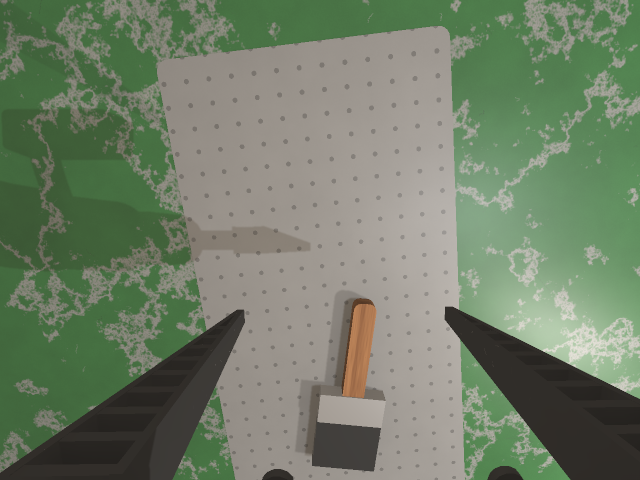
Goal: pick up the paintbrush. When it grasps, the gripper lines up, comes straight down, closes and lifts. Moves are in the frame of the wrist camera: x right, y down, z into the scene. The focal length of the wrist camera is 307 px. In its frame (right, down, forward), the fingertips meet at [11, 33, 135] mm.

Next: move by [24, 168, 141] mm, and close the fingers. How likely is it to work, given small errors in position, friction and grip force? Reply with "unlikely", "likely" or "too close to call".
too close to call

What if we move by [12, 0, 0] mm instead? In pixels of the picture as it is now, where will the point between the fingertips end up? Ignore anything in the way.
[372, 314]

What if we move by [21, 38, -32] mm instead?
[413, 451]

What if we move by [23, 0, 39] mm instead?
[380, 297]

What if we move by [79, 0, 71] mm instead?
[454, 288]
